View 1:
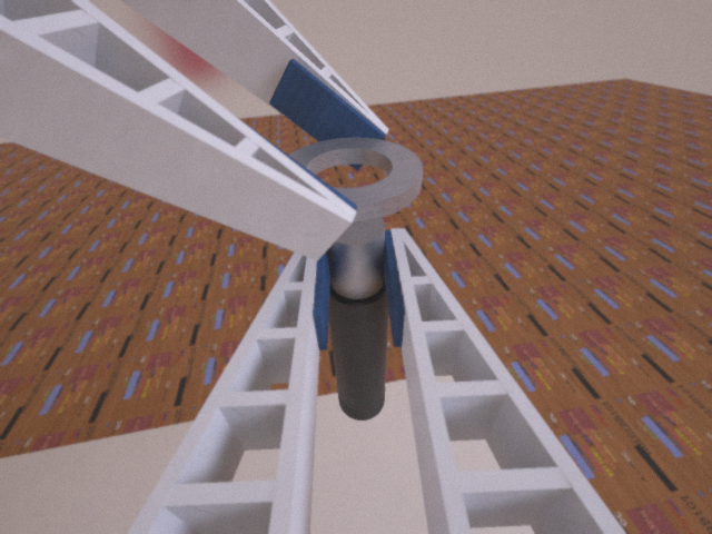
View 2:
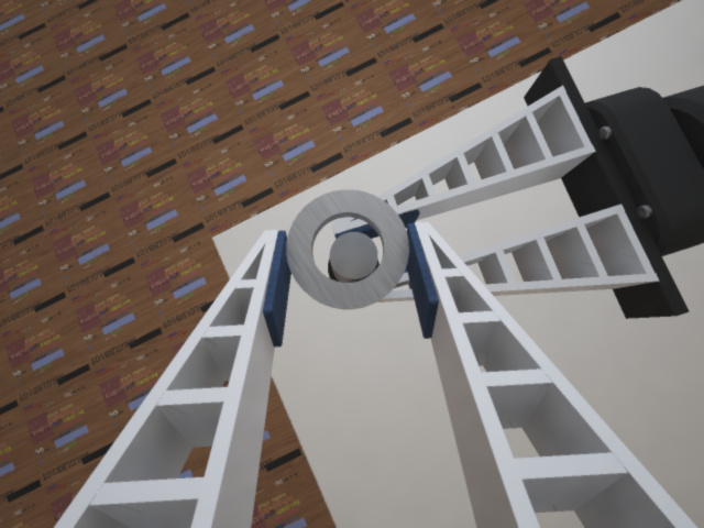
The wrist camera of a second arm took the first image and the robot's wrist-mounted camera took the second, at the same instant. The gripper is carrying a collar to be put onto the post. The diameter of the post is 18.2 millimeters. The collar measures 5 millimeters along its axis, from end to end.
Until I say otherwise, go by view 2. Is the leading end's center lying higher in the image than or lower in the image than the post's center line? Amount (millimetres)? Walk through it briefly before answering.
Leading end at [347, 250], post at [353, 255]
Gap along the axis ≈ 13.3 mm
Pushed straight on, it lands at [348, 259]
Its miss has a component of 4.0 px down in the image
Scale that way ≈ 2.61 px/mm
Offset = 4.0 / 2.61 = 1.5 mm
Final answer: Lower, 1.5 mm
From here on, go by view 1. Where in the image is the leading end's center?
[350, 182]
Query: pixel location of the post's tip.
[355, 226]
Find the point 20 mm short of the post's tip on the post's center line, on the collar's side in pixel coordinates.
[352, 164]
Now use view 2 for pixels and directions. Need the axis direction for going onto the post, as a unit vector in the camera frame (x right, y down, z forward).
[0.00, 0.20, 0.98]
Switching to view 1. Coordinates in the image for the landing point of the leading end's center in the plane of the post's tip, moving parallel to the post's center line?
[352, 221]
